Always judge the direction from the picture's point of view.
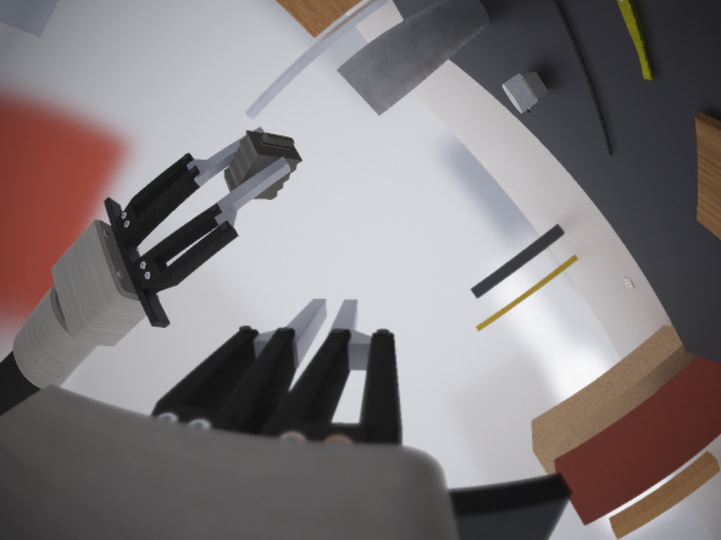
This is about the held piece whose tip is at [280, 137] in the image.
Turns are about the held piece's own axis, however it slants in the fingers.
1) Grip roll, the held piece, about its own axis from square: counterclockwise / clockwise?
Clockwise
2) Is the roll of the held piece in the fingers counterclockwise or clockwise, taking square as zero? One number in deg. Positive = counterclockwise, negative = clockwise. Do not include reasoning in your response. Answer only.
-9
